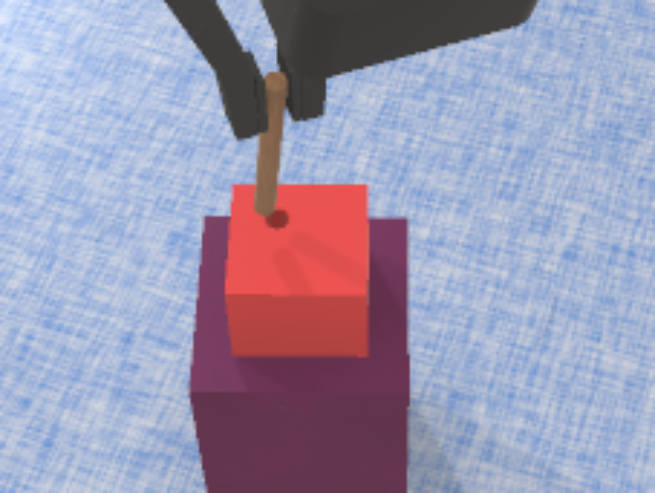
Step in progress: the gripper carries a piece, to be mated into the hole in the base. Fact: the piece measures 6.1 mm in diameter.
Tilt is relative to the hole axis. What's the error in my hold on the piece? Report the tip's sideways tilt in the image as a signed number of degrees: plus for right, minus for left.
-5°
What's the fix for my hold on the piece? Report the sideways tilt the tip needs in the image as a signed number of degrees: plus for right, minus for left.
5°
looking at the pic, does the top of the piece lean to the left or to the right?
right
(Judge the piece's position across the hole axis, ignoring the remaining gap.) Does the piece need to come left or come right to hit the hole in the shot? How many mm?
Right, 3.2 mm
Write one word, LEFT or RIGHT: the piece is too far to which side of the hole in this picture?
LEFT
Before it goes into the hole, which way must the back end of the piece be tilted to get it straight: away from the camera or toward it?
The back end must be tilted 5° away from the camera.
